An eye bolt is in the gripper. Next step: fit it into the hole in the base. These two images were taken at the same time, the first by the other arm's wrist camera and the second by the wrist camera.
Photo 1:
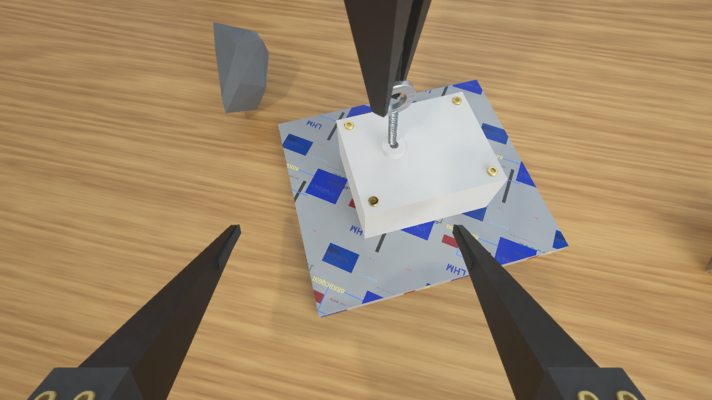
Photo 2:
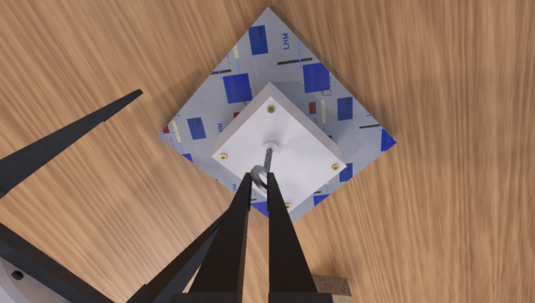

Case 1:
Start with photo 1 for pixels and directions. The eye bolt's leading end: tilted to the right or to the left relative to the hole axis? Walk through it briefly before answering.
Leading end at (392,141)
30 mm back along its center line: (393,103)
If it were straight, that would be at (397,99)
The difference has a component of 3.2 px to the left
At about 2.5 px/mm, that's 3.2 / 2.5 = 1.3 mm
Its rear end leans asin(1.3 / 30) = 2° that way, so its leading end points to the right
=> Right
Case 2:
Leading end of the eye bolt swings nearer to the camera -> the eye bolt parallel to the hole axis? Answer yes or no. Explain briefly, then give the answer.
Leading end at (392,141)
30 mm back along its center line: (393,103)
If it were straight, that would be at (397,99)
The difference has a component of 4.8 px nearer to the camera
At about 1.95 px/mm, that's 4.8 / 1.95 = 2.5 mm
Its rear end leans asin(2.5 / 30) = 5° that way, so its leading end points further from the camera
=> Yes
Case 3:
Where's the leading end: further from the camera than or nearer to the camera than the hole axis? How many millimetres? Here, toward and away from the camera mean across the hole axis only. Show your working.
Photo 1: leading end at (392,141), hole at (394,144)
Photo 2: leading end at (269,150), hole at (269,151)
Let g be the gap along the axis, d the offset away from photo 1's camera, and s the offset to the right in photo 1
s ≈ -1.1 mm
In photo 1 it looks 1.2 mm out along the axis: 0.57 g + 0.82 d = 1.2
In photo 2 it looks -0.4 mm out along the axis: 0.47 g - 0.32 d + 0.82 s = -0.4
Solving: g = 1.4 mm, d = 0.5 mm
=> Further, 0.5 mm
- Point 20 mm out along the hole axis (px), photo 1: (397,118)
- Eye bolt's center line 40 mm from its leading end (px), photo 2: (263,187)
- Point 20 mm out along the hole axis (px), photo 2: (270,167)
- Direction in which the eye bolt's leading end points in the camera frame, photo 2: [0.09, -0.47, 0.88]
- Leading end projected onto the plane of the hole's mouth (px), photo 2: (269,149)
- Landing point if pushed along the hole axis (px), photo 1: (391,143)
